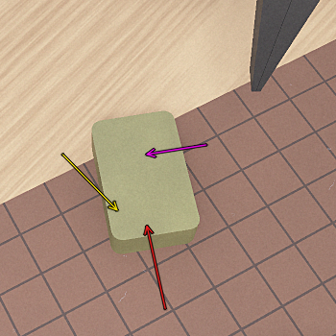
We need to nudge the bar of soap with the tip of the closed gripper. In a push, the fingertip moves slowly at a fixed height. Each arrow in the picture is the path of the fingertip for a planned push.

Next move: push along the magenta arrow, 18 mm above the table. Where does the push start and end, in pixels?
From (206, 144) to (147, 154)

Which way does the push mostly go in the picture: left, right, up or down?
left

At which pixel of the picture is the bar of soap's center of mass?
(142, 181)

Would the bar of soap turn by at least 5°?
Yes.
